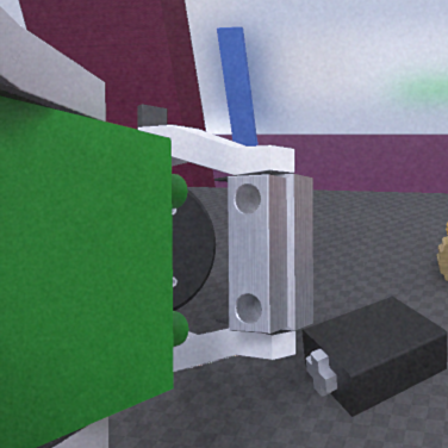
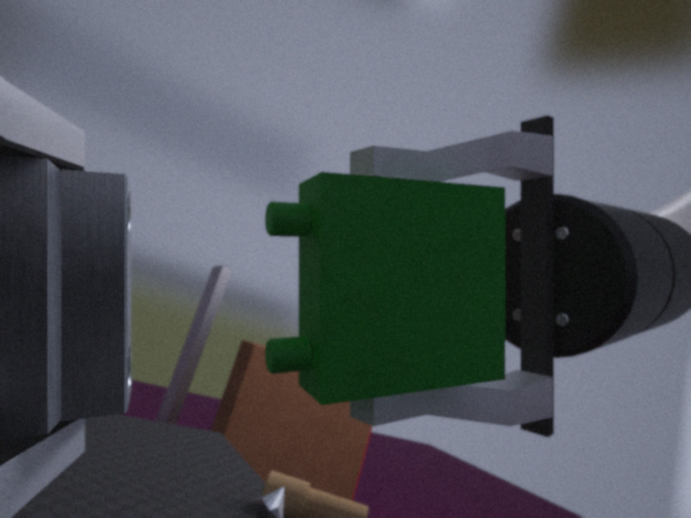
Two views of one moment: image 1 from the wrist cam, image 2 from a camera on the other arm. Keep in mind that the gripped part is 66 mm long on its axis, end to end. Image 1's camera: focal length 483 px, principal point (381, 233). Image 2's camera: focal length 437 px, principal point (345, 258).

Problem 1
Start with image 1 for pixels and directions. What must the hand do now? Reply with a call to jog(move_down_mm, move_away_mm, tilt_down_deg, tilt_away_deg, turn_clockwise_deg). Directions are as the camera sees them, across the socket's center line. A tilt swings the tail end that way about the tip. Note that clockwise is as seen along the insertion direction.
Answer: jog(0.0, 0.0, 0, 0, 0)
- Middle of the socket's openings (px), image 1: (247, 253)
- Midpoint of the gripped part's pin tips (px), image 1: (175, 259)
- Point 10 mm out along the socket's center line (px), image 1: (226, 255)
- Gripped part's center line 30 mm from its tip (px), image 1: (56, 269)
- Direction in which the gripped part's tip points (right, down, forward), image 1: [0.32, -0.01, 0.95]
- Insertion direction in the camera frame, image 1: [0.32, -0.01, 0.95]
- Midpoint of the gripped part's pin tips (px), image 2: (268, 287)
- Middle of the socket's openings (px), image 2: (129, 291)
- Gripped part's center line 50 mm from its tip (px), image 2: (442, 283)
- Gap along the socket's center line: 29.9 mm
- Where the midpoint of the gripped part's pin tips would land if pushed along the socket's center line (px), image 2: (129, 291)
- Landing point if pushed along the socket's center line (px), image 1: (247, 253)
